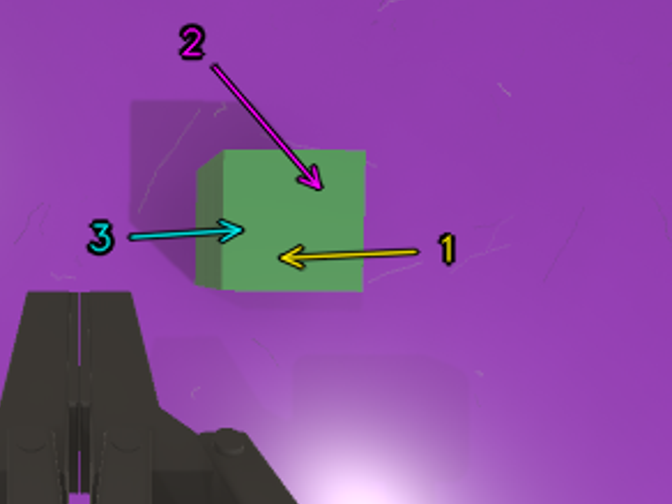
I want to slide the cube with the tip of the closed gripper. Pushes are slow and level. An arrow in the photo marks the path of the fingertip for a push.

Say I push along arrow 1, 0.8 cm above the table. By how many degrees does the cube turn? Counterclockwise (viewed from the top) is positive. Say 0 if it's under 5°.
-23
